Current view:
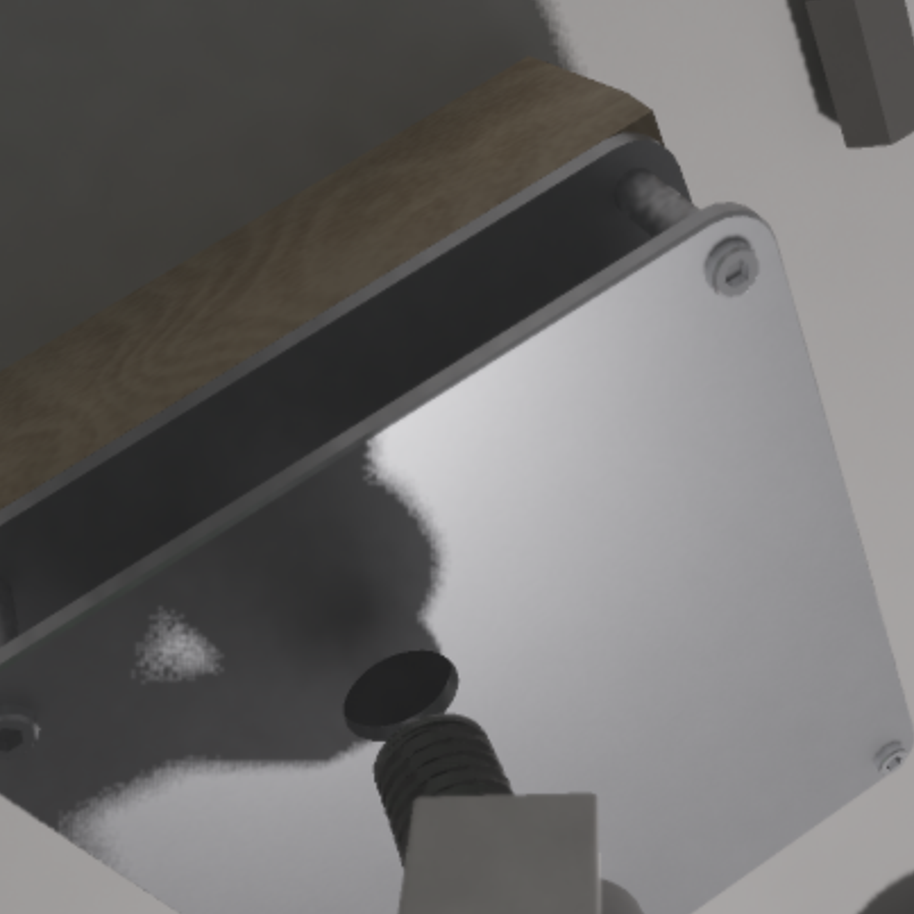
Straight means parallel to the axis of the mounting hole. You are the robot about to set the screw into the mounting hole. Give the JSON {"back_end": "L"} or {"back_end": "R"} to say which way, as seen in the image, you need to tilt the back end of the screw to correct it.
{"back_end": "R"}
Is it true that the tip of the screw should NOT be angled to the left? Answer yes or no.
no
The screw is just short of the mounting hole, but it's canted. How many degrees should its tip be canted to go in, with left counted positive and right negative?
+4°
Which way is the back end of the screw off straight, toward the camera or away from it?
Toward the camera, by 6°.
